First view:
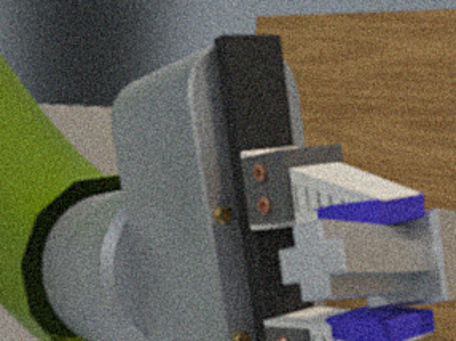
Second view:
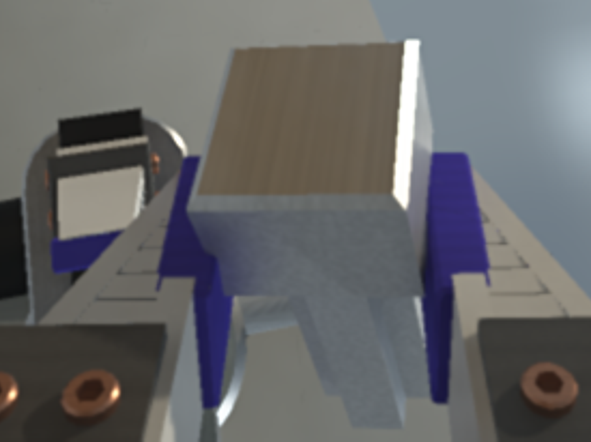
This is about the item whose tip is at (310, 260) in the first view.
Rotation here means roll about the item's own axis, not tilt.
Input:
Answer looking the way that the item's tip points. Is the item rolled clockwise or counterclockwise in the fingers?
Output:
clockwise

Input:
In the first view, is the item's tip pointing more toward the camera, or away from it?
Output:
toward

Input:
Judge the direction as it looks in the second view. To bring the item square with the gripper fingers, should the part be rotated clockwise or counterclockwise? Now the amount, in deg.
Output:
7 deg counterclockwise
